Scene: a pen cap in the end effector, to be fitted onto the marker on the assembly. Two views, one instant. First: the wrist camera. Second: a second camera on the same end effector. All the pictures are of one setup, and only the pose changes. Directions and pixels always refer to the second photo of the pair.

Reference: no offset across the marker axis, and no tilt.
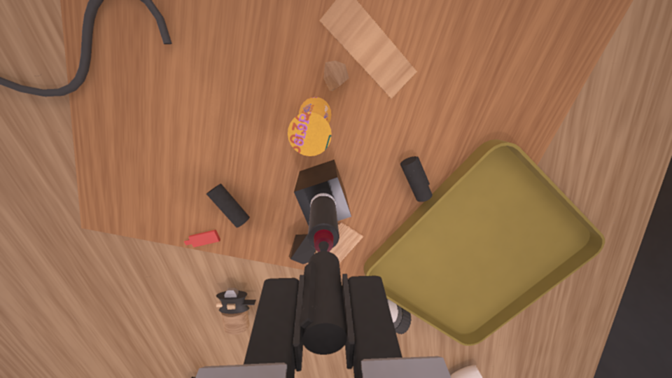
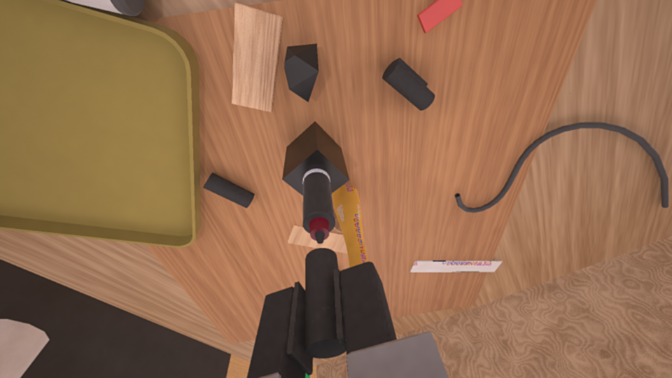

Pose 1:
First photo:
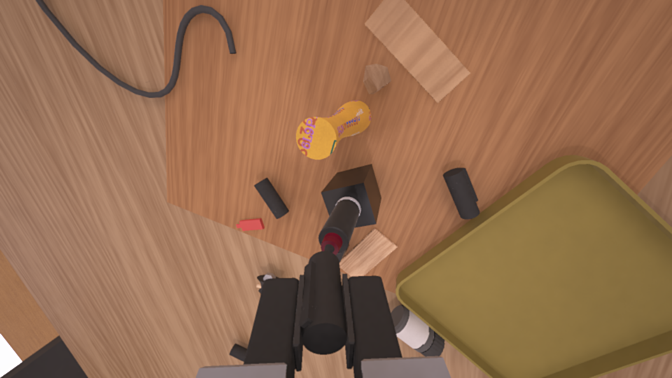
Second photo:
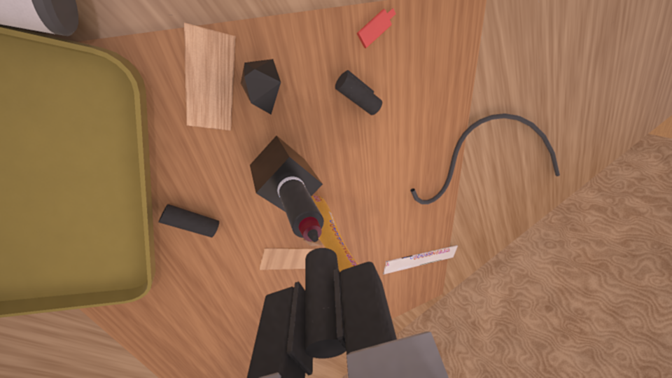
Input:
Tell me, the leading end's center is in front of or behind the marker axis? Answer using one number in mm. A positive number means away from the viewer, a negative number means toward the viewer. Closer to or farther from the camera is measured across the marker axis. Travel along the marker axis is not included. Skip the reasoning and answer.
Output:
2.3
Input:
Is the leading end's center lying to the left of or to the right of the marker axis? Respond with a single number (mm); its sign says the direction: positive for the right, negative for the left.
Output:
-1.2
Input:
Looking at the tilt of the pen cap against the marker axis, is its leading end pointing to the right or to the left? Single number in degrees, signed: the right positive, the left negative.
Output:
17
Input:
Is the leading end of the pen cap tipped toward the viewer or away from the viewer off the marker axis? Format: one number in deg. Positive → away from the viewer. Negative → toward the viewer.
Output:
-2
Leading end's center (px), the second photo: (321, 257)

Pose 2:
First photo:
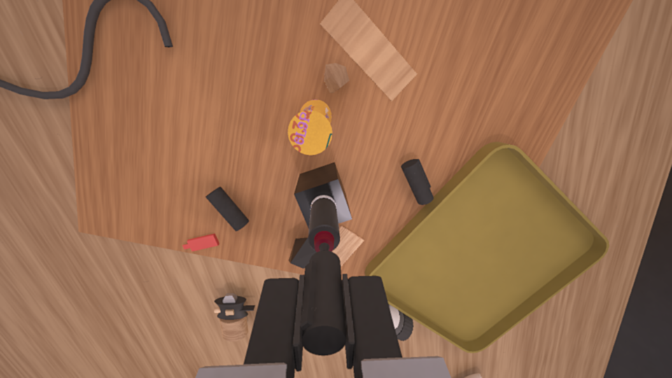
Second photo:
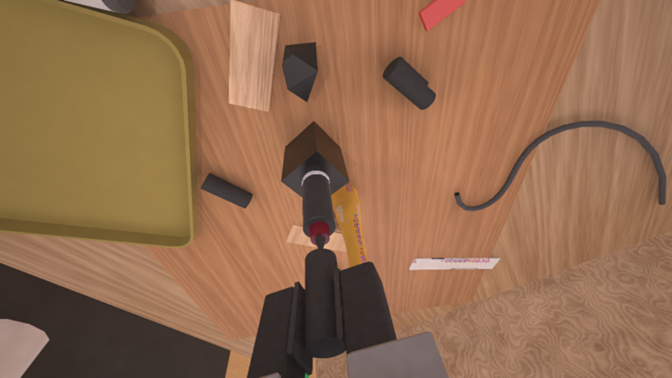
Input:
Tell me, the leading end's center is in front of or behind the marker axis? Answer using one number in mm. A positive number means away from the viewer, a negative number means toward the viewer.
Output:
-0.4
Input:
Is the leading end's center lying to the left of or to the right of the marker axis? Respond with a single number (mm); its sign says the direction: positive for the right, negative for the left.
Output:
-0.4
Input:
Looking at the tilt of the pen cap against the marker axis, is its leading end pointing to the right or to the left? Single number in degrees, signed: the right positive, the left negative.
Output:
0
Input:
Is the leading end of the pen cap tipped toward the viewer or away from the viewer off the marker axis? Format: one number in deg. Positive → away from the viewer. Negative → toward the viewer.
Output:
4
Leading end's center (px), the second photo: (320, 258)

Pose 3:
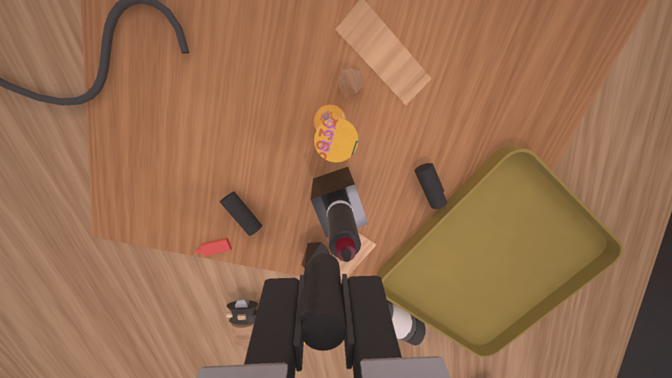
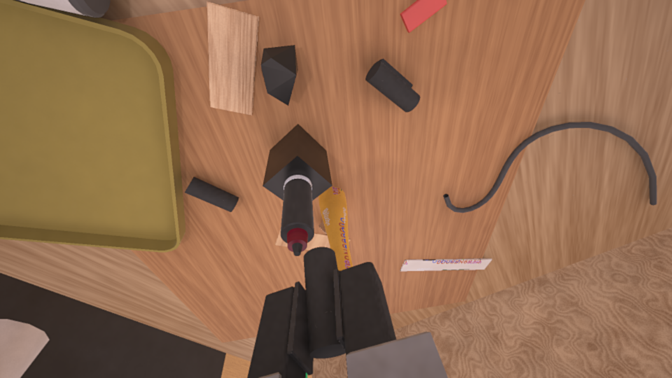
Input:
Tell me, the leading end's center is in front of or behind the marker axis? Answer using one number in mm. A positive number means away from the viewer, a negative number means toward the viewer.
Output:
-4.8
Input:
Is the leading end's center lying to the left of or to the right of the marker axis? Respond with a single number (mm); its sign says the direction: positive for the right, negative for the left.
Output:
10.4
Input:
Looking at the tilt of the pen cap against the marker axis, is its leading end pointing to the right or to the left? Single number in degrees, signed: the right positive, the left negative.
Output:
-3
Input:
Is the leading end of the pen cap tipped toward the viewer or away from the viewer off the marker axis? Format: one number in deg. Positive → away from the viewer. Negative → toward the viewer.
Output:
-5
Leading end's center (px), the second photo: (319, 255)

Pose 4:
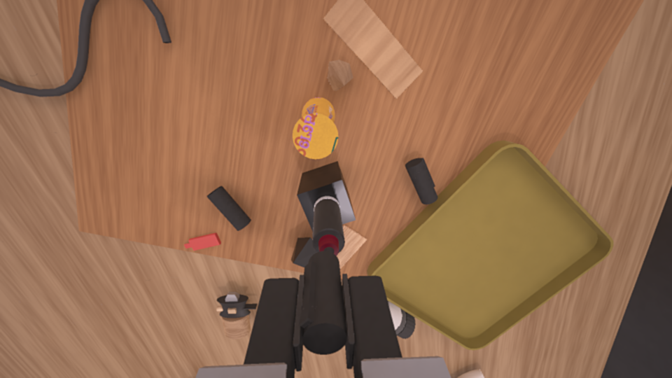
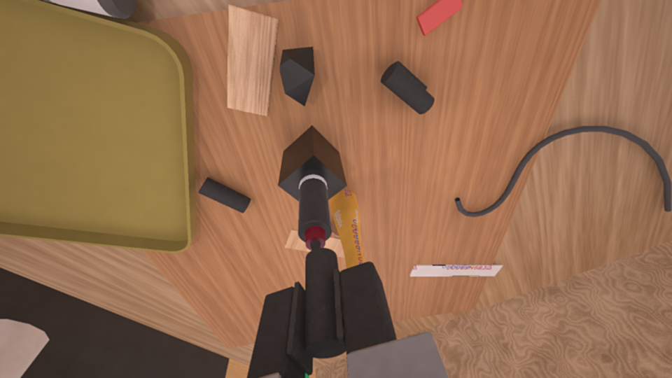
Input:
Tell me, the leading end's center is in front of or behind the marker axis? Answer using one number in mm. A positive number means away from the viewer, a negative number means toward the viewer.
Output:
-1.0
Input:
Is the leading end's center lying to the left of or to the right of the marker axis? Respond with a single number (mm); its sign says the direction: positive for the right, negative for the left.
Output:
2.4
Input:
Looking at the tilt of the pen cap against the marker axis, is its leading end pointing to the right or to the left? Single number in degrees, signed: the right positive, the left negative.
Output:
0
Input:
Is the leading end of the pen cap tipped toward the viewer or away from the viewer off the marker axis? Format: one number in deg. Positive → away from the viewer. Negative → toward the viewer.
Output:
0
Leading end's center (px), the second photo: (321, 257)

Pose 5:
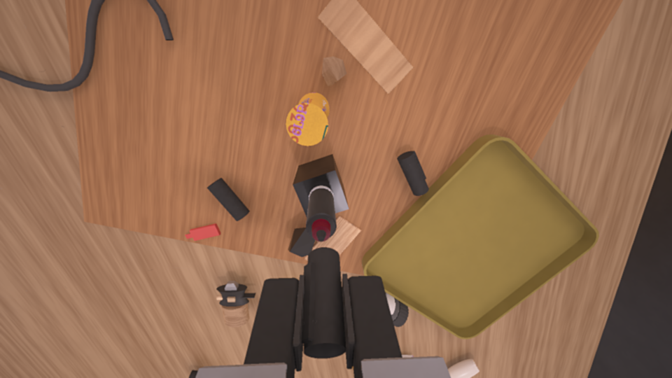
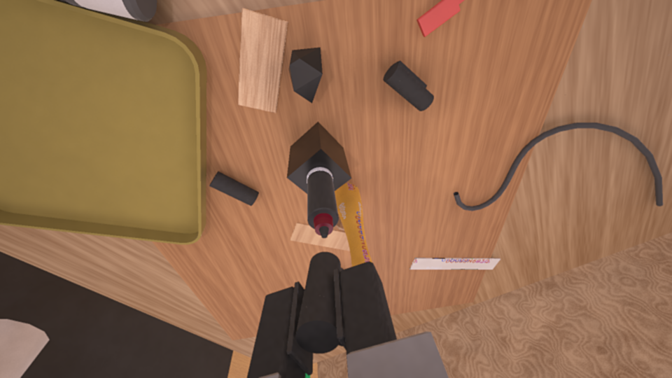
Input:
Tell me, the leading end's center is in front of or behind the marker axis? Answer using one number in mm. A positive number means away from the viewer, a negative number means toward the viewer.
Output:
1.6
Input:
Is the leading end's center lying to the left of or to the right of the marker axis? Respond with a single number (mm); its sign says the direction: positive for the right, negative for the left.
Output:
-0.8
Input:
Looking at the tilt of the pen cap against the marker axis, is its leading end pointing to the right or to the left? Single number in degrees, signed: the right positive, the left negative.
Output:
6
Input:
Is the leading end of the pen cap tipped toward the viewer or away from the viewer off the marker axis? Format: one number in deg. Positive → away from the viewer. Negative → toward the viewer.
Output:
17
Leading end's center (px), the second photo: (325, 264)
